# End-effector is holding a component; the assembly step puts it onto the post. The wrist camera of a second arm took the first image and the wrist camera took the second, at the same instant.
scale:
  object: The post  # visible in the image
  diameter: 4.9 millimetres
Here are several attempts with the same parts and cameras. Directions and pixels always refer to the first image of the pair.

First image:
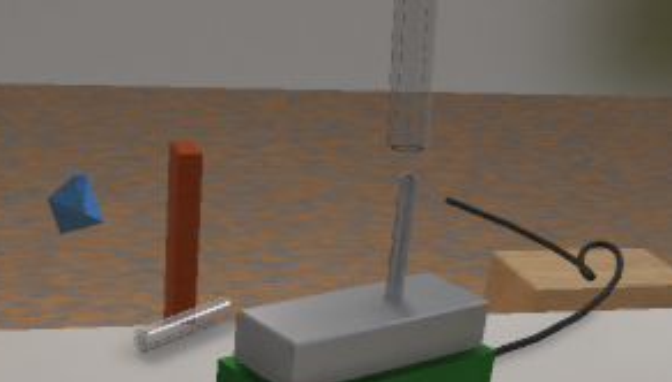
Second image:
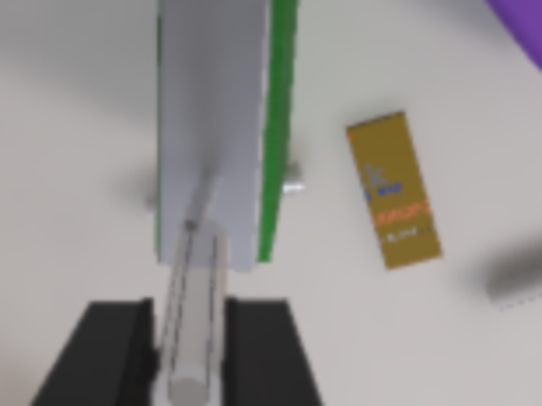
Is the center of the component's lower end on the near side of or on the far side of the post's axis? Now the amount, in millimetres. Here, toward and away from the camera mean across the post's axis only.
far side, 3 mm
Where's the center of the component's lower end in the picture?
(406, 148)
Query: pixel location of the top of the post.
(409, 176)

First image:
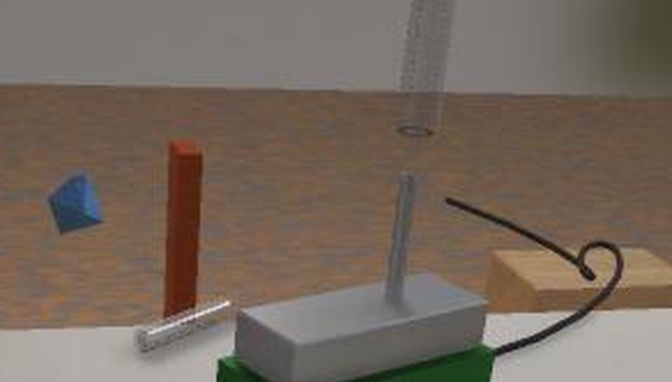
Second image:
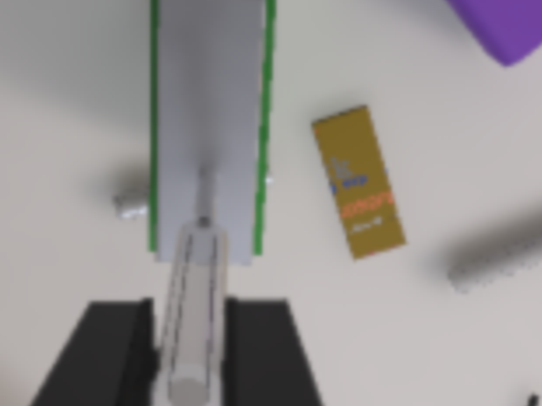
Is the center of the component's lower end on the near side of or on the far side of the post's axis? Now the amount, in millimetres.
0 mm
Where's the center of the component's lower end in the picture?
(415, 132)
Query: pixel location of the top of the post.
(409, 176)

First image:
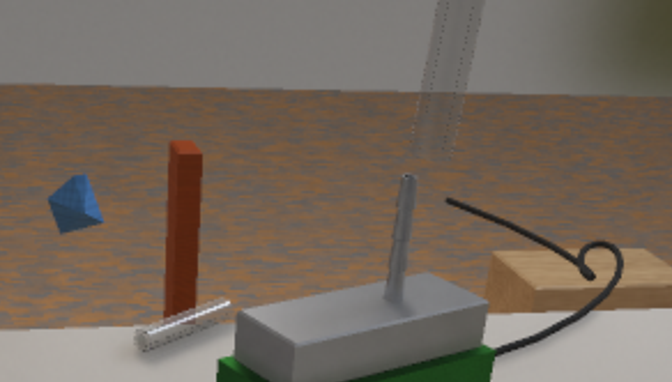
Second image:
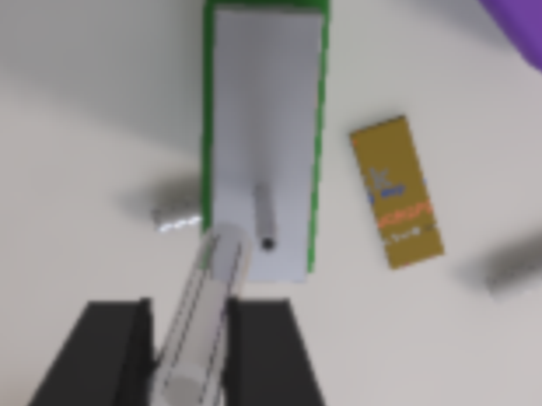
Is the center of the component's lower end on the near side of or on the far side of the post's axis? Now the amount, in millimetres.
near side, 7 mm
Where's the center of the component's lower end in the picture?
(430, 154)
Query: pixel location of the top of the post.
(409, 176)

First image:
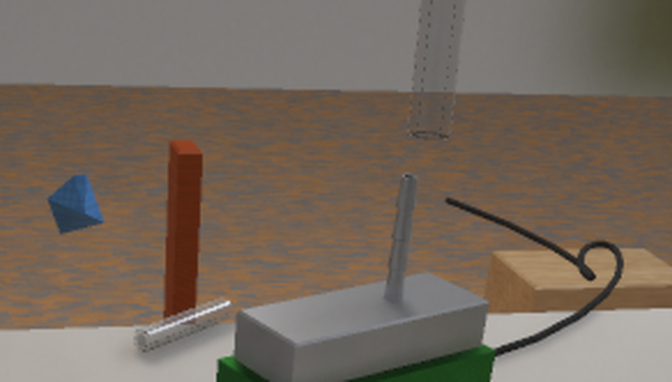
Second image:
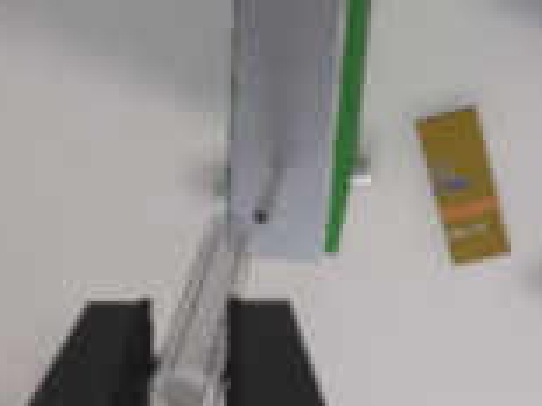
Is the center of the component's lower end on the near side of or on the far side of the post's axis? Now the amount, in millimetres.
near side, 3 mm
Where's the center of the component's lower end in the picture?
(428, 135)
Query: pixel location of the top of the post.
(409, 176)
